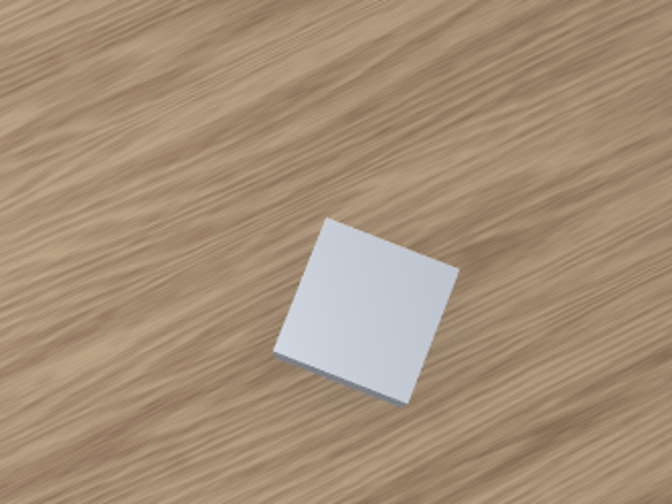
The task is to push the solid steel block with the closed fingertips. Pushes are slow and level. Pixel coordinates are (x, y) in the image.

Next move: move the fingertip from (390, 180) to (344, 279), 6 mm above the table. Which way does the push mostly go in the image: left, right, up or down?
down

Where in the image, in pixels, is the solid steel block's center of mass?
(364, 314)

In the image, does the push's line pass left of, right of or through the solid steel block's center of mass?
Left of it

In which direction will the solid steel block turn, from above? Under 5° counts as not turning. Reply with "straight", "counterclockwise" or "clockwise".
counterclockwise
